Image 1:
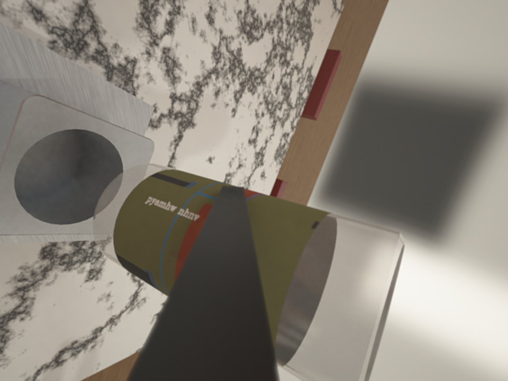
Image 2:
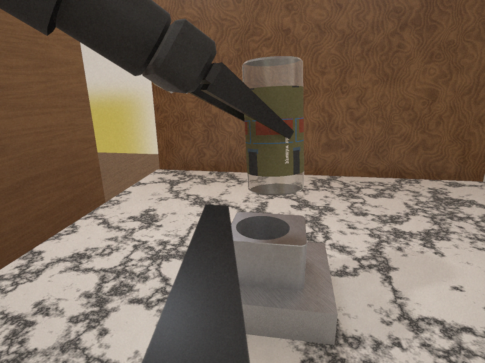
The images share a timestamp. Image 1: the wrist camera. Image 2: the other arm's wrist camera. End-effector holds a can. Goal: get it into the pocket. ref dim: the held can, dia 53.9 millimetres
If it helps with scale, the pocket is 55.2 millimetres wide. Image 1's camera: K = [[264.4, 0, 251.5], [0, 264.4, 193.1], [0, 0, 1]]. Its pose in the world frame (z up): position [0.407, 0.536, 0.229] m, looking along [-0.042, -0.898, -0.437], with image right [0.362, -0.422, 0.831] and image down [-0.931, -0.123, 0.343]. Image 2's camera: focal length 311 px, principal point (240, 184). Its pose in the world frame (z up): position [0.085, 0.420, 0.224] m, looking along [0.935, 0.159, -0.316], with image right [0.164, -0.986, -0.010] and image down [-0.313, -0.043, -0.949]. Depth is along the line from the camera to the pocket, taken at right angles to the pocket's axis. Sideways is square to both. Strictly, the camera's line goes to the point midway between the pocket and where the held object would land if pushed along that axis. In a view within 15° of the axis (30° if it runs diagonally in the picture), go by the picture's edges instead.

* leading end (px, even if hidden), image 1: (143, 213)
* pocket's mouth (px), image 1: (77, 178)
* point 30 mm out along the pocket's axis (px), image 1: (109, 197)
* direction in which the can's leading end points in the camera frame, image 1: [-0.84, -0.24, 0.49]
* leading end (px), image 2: (275, 189)
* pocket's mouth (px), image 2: (262, 226)
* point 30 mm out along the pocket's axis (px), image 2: (263, 199)
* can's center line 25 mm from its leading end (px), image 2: (275, 163)
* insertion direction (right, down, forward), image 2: [0.01, 0.95, 0.32]
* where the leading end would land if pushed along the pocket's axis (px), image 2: (274, 228)
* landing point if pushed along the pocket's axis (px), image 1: (96, 186)

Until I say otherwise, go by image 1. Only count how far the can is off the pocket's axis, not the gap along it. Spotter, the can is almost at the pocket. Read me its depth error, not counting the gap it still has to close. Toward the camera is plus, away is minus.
-12.4 mm

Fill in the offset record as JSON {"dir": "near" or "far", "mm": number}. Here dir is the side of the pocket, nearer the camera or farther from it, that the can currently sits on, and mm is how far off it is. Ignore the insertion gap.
{"dir": "far", "mm": 12.4}

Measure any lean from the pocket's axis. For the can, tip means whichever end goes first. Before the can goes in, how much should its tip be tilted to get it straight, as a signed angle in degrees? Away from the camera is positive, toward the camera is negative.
-5°

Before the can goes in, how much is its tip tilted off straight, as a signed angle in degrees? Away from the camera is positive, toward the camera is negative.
+5°

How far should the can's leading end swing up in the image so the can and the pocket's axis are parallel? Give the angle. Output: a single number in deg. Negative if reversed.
4
